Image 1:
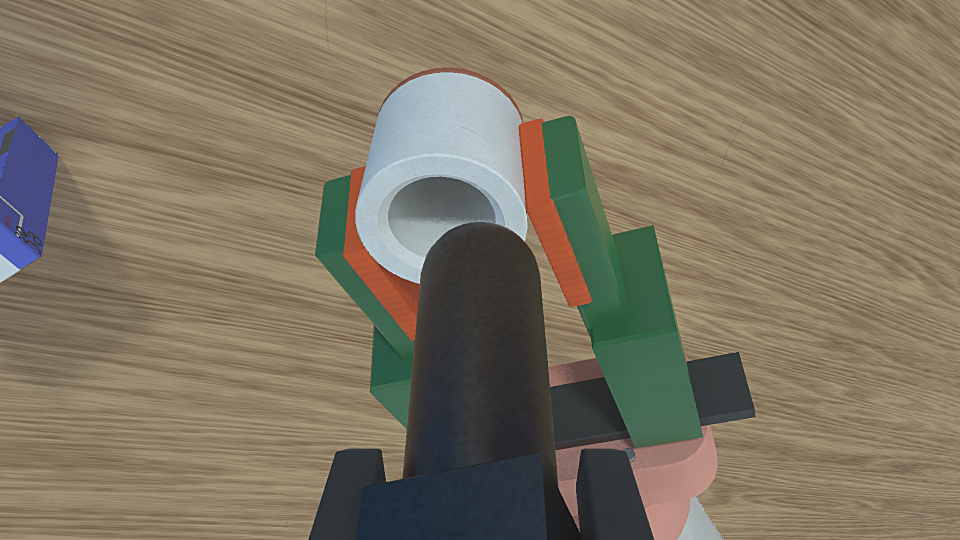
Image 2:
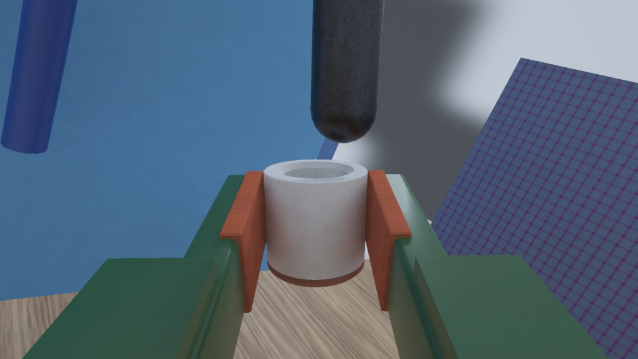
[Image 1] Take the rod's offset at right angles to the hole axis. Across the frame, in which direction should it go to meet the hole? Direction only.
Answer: left

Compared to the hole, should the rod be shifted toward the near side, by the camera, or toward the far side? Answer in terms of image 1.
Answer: Toward the far side, 4.2 mm.

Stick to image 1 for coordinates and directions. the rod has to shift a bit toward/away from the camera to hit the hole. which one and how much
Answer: away, 4.2 mm
